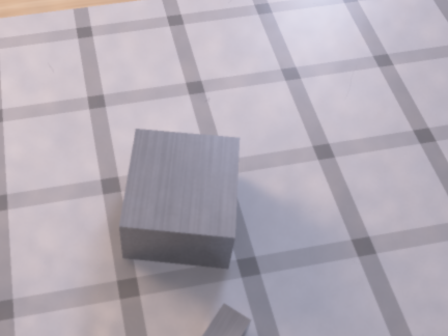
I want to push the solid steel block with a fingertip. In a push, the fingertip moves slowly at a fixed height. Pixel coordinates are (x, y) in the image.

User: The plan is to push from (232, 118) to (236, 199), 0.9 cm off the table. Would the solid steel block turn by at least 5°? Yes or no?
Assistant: Yes
